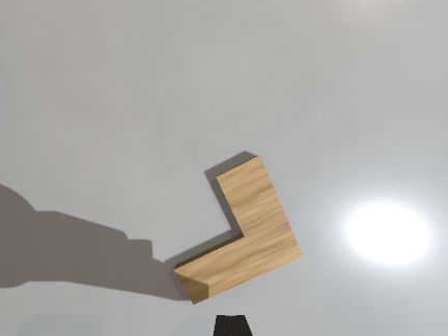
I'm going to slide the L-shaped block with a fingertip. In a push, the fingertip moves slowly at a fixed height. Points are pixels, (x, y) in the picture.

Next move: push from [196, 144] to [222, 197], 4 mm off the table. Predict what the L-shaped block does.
It slides along with almost no turn.
